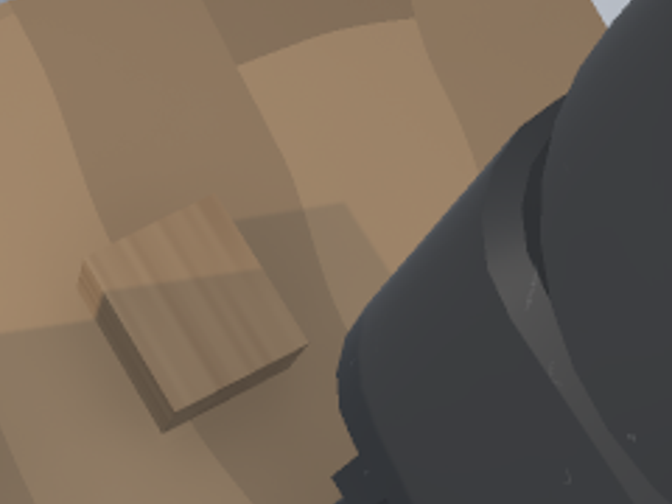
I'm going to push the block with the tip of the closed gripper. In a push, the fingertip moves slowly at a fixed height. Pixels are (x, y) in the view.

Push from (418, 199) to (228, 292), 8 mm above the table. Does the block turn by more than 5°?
No.
